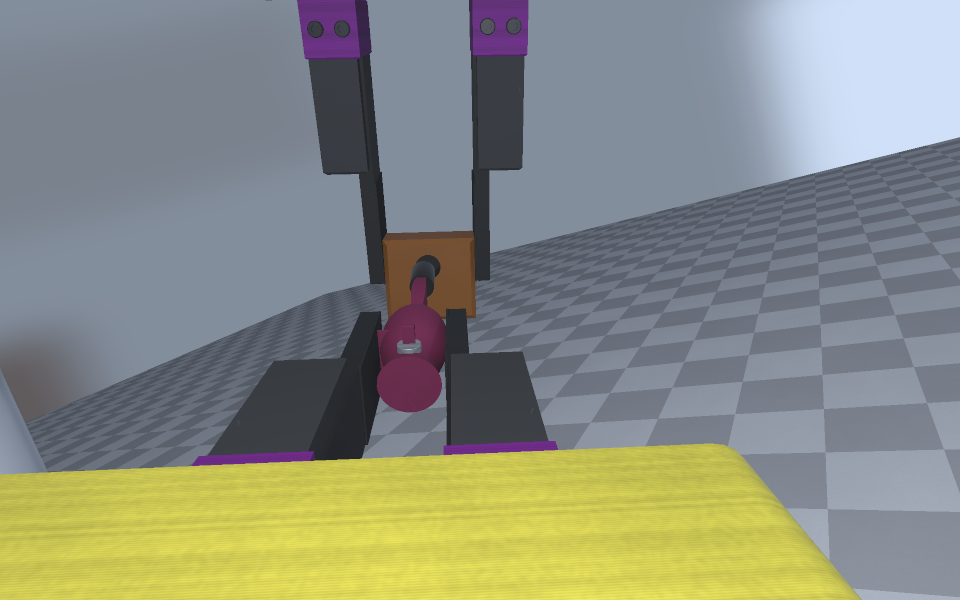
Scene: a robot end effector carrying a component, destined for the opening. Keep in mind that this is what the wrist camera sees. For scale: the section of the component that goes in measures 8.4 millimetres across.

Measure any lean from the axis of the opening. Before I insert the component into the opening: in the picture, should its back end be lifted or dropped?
Lifted
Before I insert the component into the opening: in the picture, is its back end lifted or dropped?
Dropped
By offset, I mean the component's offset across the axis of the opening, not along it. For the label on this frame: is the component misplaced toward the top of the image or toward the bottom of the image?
Bottom
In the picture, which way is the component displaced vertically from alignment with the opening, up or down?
Down
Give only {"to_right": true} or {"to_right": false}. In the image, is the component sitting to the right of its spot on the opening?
{"to_right": false}
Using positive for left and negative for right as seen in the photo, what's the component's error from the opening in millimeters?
+1.5 mm
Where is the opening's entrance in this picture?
[428, 267]
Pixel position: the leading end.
[423, 271]
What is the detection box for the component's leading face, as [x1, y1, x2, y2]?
[412, 261, 434, 281]
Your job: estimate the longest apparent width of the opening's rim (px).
25 px
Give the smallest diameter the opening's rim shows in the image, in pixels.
24 px
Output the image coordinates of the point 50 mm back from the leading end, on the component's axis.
[416, 332]
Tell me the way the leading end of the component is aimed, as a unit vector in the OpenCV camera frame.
[-0.04, -0.40, 0.92]
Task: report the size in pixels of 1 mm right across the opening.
2.7
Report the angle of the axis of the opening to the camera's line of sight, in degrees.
14°
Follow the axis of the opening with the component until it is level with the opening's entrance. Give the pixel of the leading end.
[424, 269]
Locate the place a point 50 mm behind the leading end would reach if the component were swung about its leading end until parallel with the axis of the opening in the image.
[415, 315]
